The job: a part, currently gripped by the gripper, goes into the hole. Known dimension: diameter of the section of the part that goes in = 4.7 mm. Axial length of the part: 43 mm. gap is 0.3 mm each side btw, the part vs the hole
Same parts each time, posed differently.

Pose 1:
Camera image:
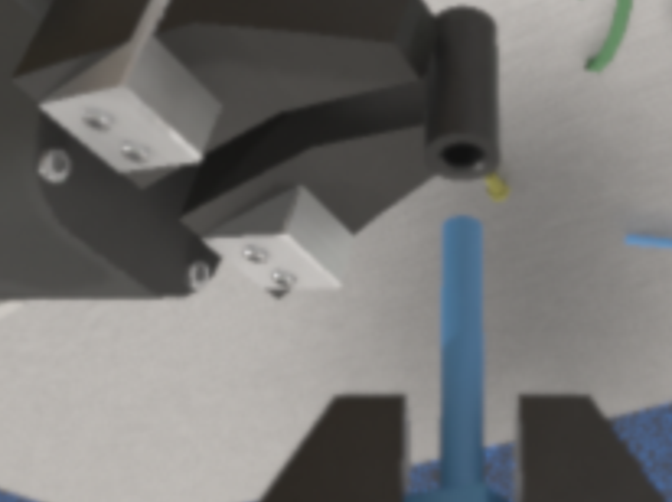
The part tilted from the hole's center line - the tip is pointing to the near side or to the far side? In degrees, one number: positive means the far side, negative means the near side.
0
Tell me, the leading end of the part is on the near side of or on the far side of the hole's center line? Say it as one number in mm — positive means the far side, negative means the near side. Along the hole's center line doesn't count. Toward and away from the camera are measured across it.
0.0
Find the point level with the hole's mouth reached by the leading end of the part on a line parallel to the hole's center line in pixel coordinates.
[462, 158]

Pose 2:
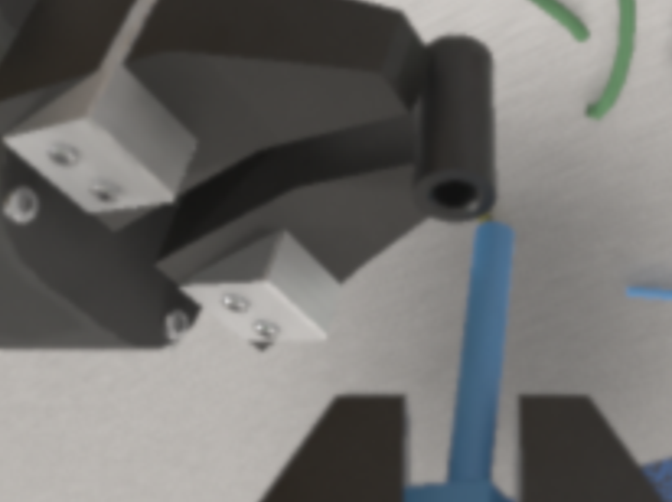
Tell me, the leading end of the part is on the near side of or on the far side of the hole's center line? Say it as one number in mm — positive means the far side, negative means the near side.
6.5
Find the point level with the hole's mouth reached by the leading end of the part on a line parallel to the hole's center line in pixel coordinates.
[494, 231]

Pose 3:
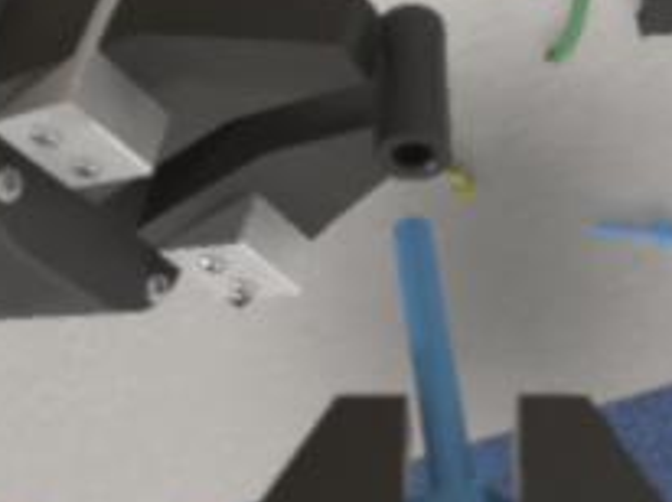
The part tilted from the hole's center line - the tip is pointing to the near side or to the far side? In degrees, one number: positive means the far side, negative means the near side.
0
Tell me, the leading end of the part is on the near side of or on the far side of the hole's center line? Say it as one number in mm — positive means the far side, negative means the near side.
1.1
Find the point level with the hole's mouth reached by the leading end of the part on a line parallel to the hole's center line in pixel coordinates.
[410, 163]

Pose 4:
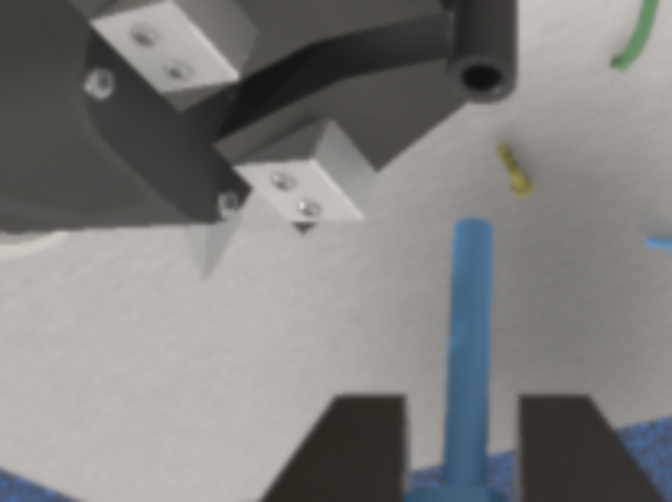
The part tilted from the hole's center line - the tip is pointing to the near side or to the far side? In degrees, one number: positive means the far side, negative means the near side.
0
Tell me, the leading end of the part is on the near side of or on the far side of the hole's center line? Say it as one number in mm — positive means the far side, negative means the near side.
0.0
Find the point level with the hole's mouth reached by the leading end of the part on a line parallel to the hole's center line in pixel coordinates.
[481, 80]

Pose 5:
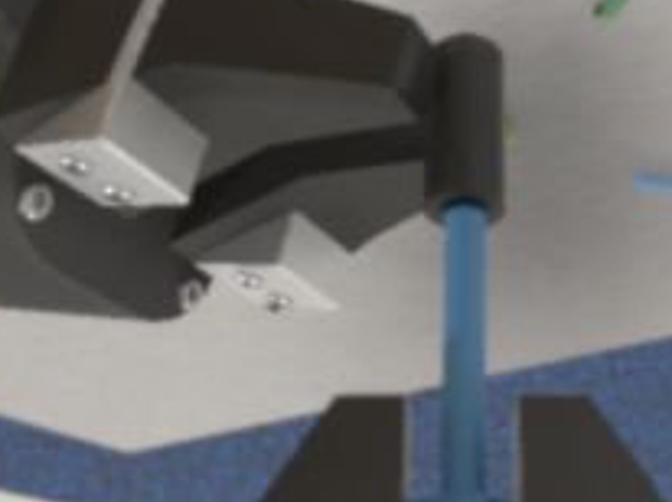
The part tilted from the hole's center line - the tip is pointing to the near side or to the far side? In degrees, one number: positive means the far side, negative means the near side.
0
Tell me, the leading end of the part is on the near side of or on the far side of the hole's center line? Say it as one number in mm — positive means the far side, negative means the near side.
0.1
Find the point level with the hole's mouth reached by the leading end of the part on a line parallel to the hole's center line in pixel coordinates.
[465, 211]

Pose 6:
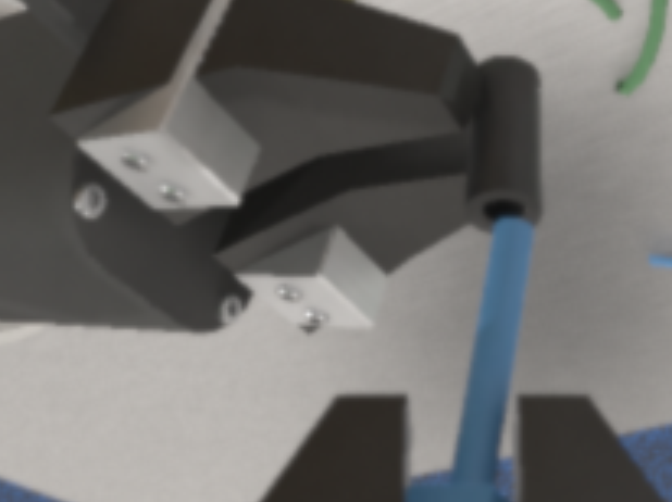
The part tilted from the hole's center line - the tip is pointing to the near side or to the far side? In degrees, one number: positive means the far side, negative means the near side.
1
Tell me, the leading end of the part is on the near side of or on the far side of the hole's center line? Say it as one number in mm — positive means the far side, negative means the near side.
-3.1
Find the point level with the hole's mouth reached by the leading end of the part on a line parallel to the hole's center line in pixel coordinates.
[514, 199]

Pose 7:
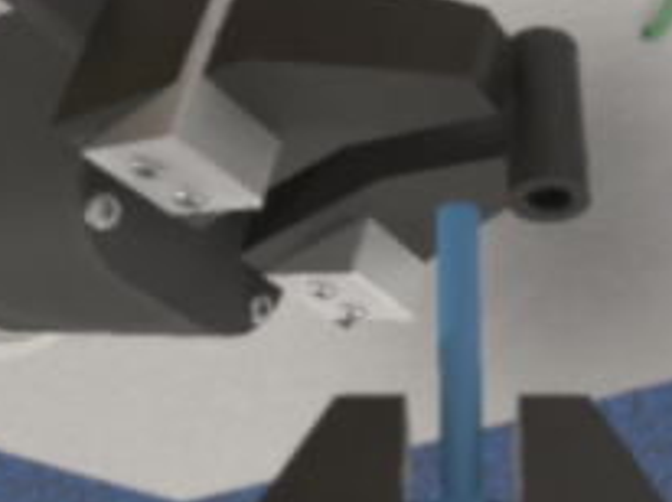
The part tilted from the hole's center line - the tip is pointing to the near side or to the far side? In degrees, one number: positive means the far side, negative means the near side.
-6
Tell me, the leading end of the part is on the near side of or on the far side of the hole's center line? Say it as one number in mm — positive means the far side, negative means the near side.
1.2
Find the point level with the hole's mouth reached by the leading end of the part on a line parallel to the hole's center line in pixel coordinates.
[458, 209]

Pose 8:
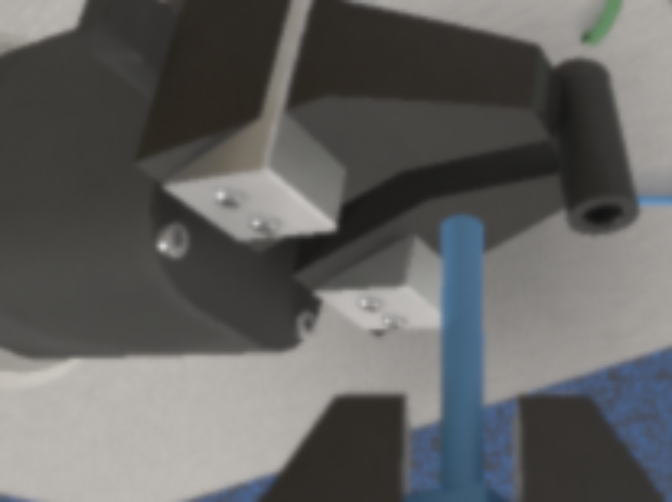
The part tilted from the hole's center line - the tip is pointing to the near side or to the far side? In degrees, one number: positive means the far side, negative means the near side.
4
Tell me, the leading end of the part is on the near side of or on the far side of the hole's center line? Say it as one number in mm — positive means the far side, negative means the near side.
-10.2
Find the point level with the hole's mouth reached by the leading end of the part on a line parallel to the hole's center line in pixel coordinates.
[458, 195]
